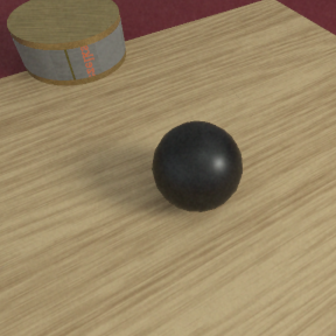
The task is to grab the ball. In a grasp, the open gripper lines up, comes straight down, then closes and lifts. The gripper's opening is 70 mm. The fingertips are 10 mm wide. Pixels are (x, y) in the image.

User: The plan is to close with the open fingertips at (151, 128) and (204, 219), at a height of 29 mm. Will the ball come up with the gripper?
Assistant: Yes.
